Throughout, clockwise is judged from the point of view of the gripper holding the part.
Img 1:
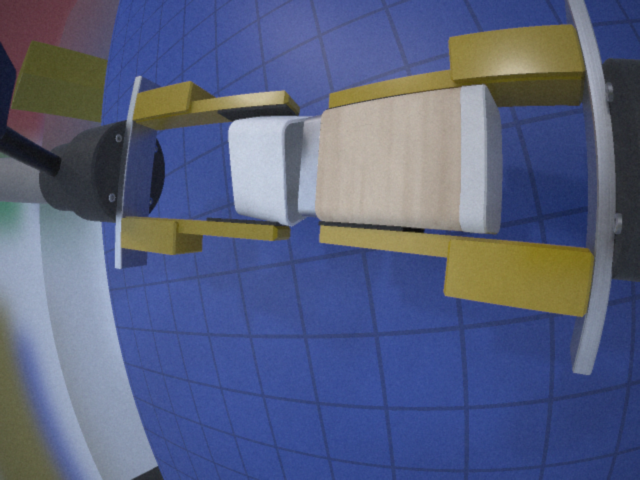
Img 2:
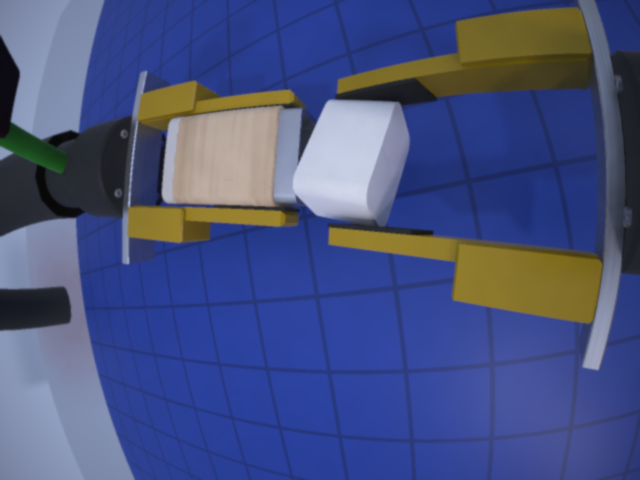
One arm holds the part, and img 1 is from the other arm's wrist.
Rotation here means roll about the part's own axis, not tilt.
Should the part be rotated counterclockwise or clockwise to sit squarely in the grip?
Counterclockwise
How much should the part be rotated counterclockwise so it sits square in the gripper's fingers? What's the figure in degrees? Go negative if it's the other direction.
22
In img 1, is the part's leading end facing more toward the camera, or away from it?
Toward
